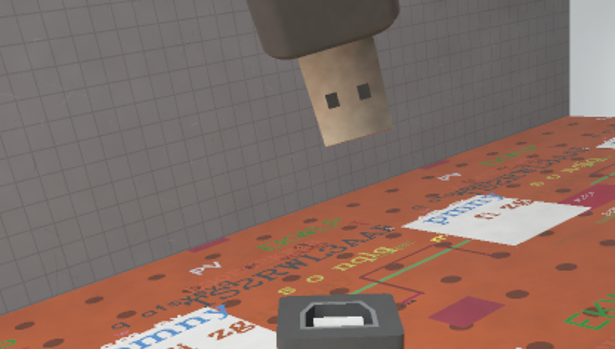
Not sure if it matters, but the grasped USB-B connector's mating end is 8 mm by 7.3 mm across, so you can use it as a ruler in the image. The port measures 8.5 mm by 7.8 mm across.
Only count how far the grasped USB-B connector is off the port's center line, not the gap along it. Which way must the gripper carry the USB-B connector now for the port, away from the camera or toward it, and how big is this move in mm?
Toward the camera, 0.9 mm.
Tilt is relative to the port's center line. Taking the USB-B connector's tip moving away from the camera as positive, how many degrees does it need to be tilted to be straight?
-27.7°
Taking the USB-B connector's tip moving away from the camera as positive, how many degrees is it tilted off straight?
27.7°
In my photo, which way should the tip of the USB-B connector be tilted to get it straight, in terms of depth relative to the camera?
Toward the camera
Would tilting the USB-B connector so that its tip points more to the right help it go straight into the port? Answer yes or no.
no
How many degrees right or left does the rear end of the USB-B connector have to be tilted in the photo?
13.0° right.
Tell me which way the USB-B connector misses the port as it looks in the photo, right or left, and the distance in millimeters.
Right, 2.5 millimeters
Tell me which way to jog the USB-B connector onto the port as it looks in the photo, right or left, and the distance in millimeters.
Left, 2.5 millimeters
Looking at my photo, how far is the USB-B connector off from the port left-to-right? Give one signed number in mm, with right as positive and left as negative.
+2.5 mm
